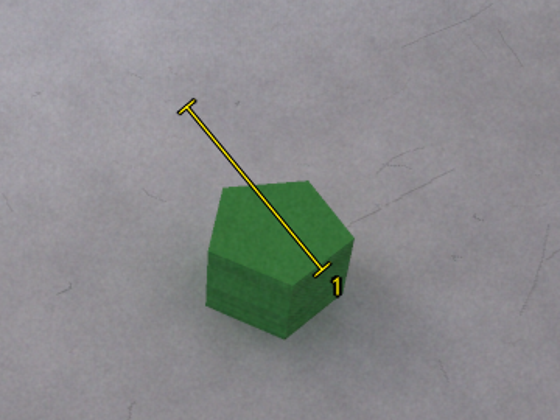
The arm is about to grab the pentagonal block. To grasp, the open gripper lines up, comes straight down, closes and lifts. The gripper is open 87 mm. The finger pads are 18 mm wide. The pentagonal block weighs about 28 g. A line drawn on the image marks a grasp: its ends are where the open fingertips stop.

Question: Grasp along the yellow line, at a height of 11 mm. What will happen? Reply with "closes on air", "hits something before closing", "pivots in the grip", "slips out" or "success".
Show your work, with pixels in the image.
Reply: Open fingertips: (186, 106) and (322, 269)
Way in: a finger hits the pentagonal block at (307, 246).
Answer: hits something before closing
